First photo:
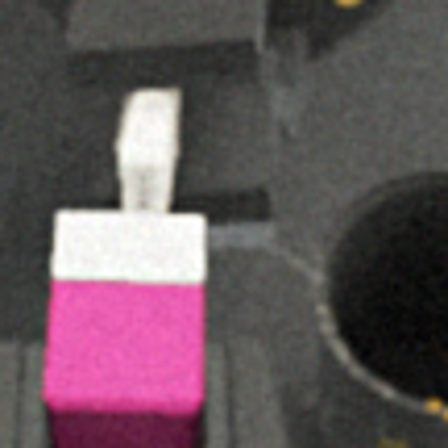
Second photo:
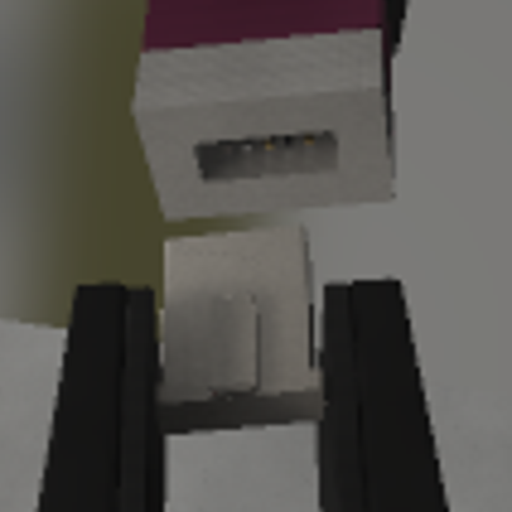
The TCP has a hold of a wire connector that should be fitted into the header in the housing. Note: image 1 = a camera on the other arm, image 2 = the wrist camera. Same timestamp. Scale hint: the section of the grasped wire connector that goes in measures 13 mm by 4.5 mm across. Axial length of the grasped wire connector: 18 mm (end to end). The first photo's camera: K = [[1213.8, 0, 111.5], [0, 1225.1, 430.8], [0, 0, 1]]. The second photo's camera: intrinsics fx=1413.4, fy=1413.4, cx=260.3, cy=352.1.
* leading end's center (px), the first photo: (142, 205)
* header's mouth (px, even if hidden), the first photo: (131, 289)
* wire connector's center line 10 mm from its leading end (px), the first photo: (151, 148)
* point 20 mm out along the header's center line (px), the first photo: (136, 162)
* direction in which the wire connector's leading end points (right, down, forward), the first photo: [-0.11, 0.80, -0.59]
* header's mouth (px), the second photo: (267, 157)
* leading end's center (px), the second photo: (237, 245)
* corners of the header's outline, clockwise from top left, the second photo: (192, 143), (335, 130), (341, 170), (202, 182)
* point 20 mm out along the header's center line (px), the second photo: (259, 316)
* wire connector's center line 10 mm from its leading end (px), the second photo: (239, 333)
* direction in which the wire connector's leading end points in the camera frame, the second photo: [-0.02, -0.82, 0.58]
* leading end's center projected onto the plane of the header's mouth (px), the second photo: (242, 167)
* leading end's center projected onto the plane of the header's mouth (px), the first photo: (140, 274)
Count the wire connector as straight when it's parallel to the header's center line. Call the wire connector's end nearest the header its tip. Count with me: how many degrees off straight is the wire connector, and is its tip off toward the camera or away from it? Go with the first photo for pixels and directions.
3 degrees, toward the camera.
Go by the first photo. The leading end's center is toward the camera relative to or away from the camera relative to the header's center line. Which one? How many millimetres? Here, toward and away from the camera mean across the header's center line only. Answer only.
3 mm toward
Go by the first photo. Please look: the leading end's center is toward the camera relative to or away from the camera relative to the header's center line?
toward
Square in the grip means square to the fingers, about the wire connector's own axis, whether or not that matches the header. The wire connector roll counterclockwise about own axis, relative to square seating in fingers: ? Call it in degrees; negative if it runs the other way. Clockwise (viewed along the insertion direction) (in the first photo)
8
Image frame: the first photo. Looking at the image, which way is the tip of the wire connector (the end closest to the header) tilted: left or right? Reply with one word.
left
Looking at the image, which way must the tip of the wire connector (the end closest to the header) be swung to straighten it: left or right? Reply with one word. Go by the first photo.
right
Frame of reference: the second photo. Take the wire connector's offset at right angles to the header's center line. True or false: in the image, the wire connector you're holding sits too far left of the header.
True
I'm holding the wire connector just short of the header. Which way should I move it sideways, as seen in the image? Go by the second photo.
Right.
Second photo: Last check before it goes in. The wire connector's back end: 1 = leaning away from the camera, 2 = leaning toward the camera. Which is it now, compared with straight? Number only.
1
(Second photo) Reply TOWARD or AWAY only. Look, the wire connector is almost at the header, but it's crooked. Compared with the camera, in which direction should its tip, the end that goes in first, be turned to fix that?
AWAY
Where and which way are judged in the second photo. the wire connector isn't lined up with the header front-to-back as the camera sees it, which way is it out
back, away from the camera
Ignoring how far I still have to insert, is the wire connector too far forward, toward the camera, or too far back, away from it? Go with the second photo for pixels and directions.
It's too far back.
